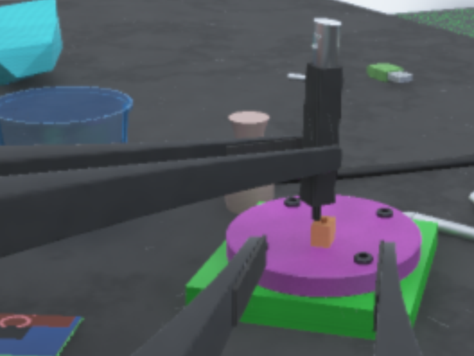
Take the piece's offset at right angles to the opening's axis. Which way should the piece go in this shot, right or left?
It should go right.

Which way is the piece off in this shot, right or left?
It's off to the left.

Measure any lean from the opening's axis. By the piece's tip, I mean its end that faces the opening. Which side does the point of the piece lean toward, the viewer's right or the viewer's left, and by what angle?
The viewer's left, 1.9°

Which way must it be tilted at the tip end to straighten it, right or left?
right

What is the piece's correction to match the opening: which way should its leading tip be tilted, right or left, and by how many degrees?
Right, 1.9 degrees
